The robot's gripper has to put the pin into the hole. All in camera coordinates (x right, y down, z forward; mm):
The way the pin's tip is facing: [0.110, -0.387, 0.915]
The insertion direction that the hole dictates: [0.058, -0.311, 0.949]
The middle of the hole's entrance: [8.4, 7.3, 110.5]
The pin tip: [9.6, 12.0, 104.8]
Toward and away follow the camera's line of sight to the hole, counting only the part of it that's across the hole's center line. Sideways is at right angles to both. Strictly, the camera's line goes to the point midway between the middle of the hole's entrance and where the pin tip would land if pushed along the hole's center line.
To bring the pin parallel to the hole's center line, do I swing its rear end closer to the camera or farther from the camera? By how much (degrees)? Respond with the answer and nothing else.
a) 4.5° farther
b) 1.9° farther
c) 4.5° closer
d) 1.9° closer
c
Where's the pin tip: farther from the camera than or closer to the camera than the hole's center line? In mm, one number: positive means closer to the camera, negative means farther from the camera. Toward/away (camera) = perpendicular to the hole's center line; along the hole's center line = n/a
-3
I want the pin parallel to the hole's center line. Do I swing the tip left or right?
Left
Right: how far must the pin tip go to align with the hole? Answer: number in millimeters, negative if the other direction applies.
-1
